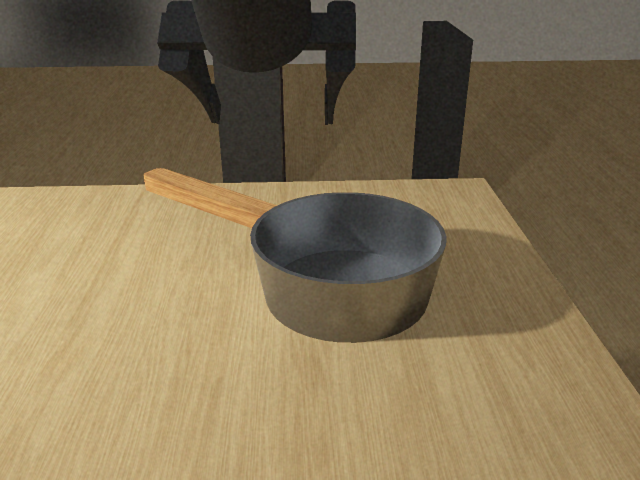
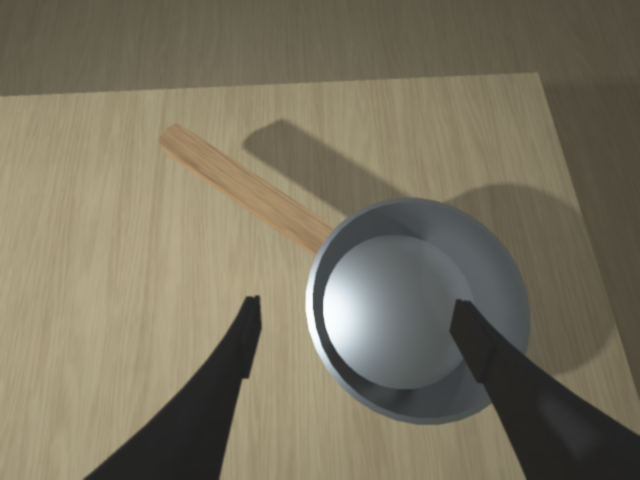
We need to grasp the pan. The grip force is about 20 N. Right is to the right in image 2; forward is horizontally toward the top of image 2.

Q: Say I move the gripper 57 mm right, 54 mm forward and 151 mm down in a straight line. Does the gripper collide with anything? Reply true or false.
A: true
